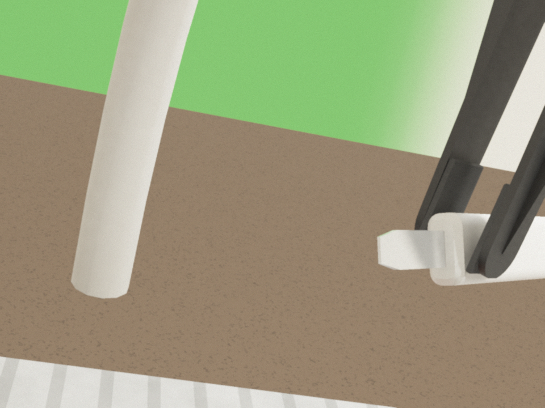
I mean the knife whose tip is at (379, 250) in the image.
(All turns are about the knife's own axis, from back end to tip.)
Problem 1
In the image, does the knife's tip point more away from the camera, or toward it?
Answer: Toward

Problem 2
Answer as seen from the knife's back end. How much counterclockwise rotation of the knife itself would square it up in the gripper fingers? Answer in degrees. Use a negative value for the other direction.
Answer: 28
